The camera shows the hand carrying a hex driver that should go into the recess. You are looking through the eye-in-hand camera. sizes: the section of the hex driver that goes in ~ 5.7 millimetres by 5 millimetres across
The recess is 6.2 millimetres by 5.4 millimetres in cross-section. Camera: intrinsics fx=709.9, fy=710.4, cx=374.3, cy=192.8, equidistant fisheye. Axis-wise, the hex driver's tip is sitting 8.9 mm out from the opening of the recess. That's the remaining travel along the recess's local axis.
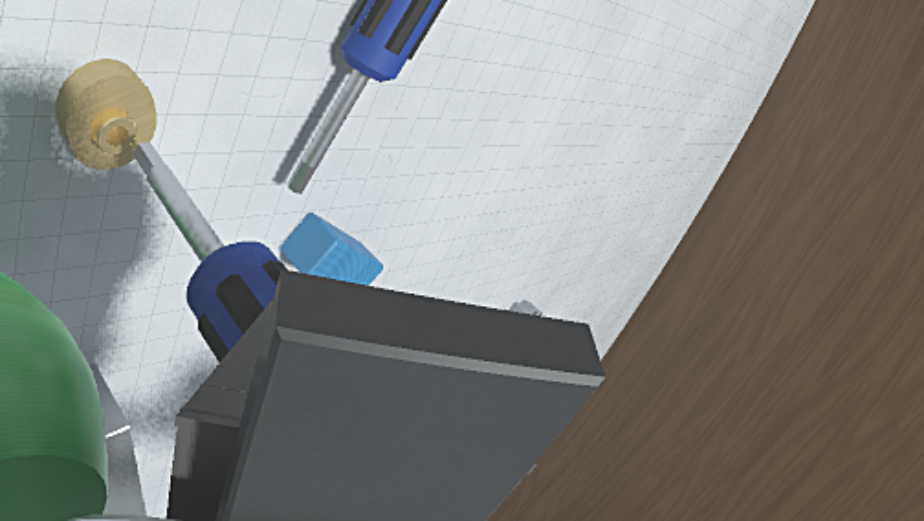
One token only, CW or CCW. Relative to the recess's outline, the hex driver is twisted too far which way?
CW

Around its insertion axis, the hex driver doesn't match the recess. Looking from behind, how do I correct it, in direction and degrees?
Counter-clockwise by 17°
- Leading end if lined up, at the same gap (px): [131, 156]
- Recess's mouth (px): [117, 136]
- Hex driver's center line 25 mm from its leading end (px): [185, 214]

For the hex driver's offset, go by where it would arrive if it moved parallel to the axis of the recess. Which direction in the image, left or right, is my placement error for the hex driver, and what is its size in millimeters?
Right, 2.9 mm

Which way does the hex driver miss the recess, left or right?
right
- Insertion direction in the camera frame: [-0.61, -0.56, 0.56]
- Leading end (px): [143, 150]

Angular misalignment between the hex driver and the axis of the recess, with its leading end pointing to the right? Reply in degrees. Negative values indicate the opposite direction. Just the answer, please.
2
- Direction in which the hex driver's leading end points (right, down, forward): [-0.58, -0.57, 0.58]
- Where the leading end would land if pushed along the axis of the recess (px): [128, 131]

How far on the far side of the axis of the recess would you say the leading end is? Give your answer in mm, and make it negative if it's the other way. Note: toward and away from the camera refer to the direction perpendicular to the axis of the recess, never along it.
0.9

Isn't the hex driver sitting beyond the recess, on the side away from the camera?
Yes
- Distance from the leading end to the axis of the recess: 3.1 mm
